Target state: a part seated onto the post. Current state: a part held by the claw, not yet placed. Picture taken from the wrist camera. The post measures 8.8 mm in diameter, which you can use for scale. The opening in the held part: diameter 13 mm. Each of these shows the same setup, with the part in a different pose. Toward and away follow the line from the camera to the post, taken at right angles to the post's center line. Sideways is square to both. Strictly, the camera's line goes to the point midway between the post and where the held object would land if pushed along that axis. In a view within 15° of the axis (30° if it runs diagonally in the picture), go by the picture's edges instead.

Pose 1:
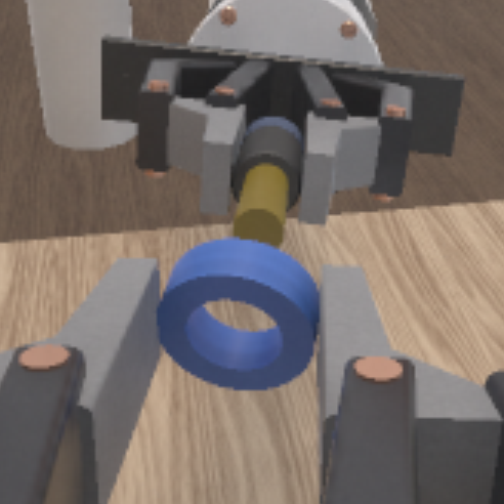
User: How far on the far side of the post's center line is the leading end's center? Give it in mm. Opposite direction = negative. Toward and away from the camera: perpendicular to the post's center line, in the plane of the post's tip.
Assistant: -0.1
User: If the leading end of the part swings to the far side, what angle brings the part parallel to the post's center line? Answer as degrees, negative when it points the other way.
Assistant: 19

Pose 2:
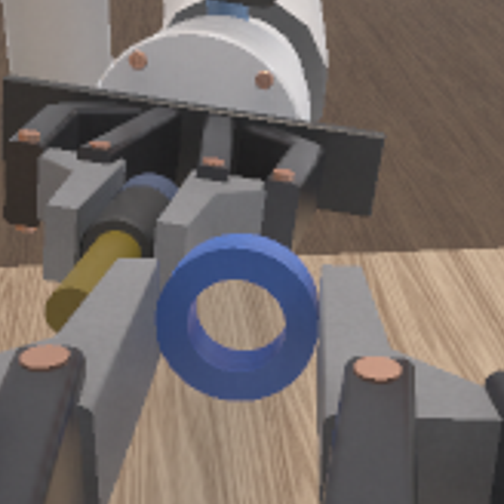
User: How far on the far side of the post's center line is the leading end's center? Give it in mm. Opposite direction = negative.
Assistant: -16.9
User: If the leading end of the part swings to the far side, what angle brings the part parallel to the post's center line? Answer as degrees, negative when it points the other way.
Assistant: -3

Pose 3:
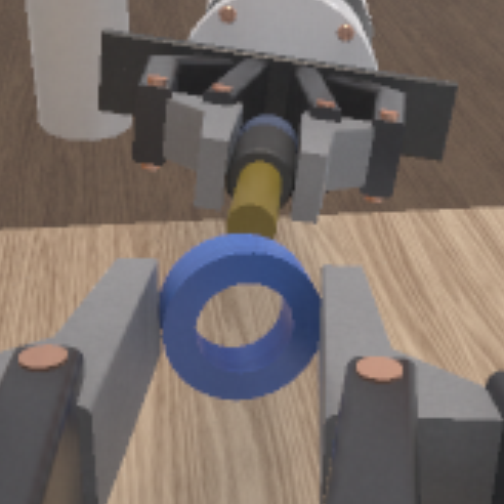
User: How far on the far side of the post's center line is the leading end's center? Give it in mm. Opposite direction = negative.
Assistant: 0.4

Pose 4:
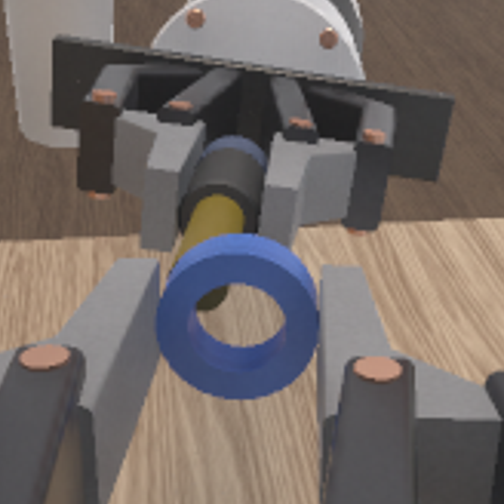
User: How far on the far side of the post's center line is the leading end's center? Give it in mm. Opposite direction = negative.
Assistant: 0.8
